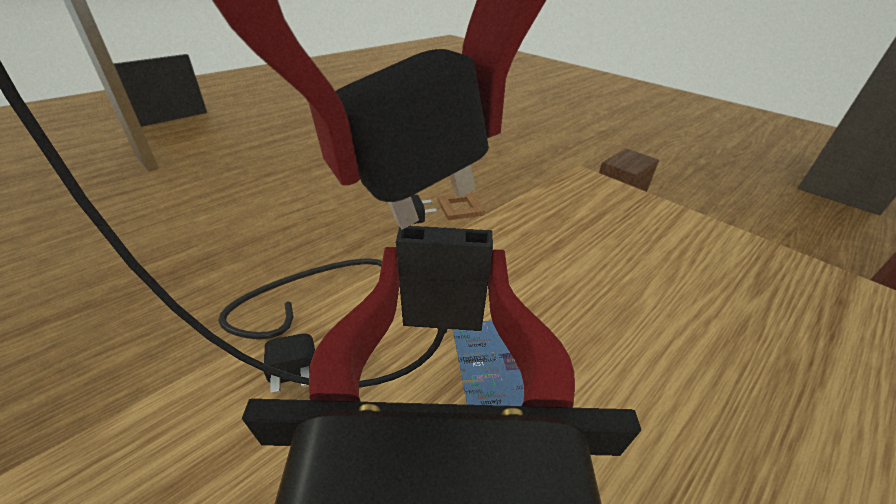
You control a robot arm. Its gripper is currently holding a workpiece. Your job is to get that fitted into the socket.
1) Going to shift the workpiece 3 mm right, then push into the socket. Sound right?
Not yet. Swing the workpiece's rear end 14° right, pivoting on its leading end. Roll it 34° clockwise, as seen from its rear end. Then make that move, and push it straight in.
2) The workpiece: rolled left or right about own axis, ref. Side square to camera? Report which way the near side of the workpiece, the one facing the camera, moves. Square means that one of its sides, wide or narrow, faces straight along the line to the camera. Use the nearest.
Right
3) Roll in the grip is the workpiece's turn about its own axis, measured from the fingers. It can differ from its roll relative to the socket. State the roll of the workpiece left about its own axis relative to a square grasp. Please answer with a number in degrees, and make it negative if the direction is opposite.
1
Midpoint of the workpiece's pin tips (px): (437, 207)
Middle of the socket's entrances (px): (444, 235)
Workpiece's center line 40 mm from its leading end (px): (400, 87)
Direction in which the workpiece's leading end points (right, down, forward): [0.23, 0.71, 0.66]
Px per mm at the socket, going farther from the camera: 1.9
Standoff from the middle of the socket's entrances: 12 mm
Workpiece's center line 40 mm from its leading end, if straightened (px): (438, 83)
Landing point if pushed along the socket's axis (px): (437, 234)
